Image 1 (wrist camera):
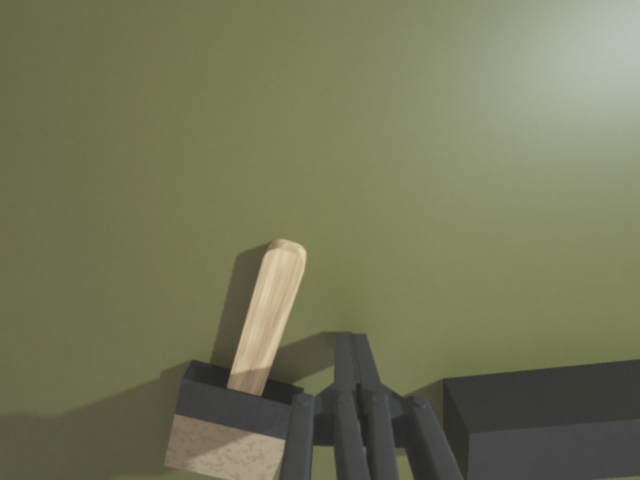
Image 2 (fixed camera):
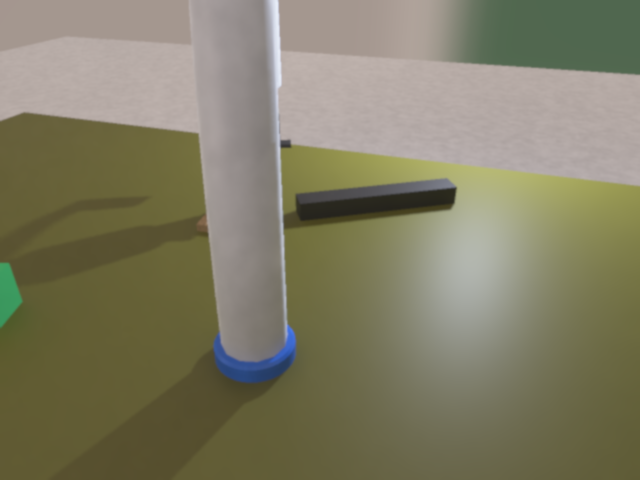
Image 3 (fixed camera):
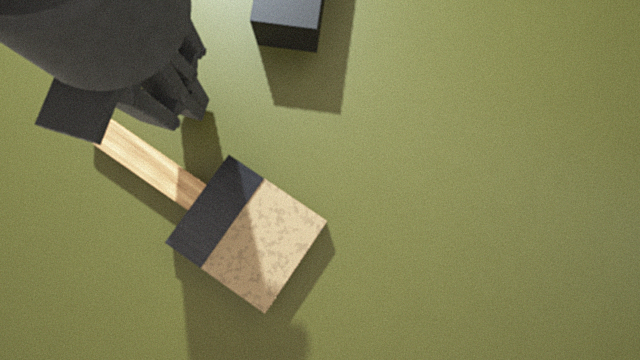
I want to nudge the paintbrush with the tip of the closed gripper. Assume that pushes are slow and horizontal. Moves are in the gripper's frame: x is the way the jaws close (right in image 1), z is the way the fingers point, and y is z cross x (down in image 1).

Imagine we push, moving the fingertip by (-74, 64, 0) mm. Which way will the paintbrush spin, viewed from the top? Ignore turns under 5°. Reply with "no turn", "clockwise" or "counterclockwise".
clockwise

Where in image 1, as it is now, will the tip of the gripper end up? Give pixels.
(217, 433)

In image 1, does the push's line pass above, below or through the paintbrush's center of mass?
Below it
